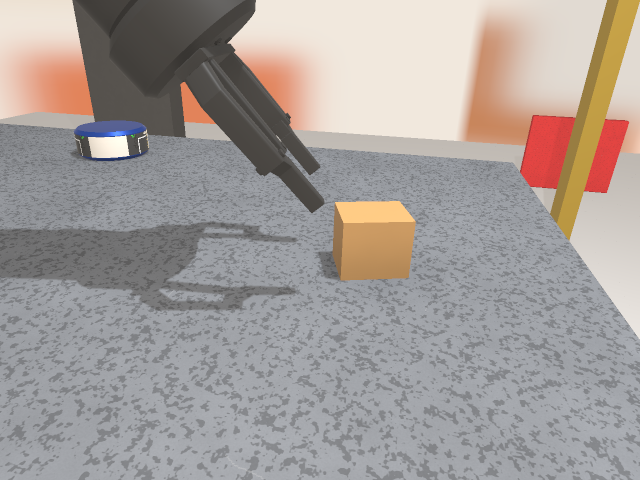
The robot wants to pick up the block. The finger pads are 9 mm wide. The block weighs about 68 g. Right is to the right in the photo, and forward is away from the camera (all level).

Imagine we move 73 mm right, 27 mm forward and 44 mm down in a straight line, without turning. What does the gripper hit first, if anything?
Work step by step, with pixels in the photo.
Path of the gripper's tip: (316, 186) to (413, 232)
Height above the table: 60 mm to 16 mm
After 57 mm, a finger hits the block at (368, 222).
Answer: The block
